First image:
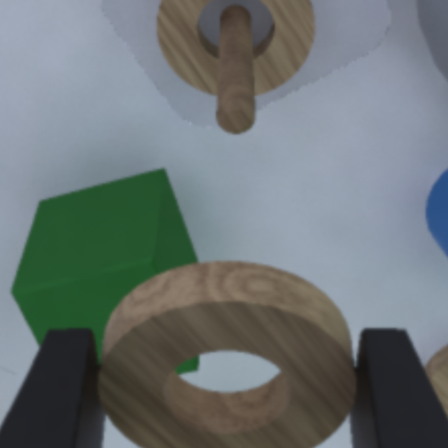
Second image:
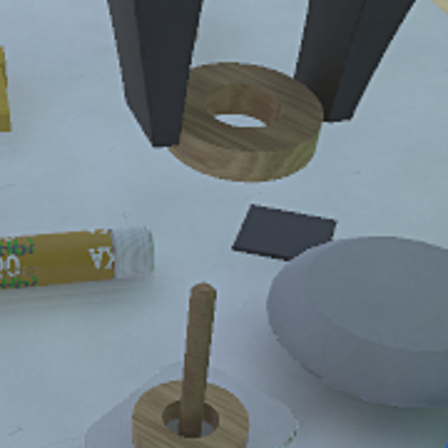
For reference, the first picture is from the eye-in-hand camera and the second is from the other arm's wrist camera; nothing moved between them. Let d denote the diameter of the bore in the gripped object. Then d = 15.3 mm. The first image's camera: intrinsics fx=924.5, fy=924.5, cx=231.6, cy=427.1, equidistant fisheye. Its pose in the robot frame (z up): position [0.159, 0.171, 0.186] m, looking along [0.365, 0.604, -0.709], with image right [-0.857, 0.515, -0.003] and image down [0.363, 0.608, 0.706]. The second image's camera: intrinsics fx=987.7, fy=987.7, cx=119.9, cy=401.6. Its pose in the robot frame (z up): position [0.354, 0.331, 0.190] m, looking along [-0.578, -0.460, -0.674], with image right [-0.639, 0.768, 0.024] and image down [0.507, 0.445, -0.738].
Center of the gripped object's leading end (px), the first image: (227, 352)
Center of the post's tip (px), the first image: (235, 120)
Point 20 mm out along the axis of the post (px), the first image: (236, 182)
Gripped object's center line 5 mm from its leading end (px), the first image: (227, 382)
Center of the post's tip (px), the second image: (203, 287)
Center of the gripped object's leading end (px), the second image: (237, 135)
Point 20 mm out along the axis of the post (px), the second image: (211, 214)
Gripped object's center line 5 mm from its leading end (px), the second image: (241, 113)
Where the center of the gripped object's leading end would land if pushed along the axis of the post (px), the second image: (217, 313)
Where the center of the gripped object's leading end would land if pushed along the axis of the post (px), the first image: (229, 177)
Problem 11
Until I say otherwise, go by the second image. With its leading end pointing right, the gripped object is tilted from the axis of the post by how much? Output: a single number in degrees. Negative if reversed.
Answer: -3
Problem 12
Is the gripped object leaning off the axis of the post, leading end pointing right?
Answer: No
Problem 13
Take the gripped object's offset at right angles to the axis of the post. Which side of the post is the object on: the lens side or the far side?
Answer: the lens side
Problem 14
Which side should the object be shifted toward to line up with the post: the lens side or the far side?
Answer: the far side
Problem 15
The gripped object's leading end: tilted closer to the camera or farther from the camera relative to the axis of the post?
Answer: Farther
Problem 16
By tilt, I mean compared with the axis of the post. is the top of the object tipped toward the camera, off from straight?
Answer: yes
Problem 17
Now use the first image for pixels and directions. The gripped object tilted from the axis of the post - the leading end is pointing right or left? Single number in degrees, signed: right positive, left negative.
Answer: 0
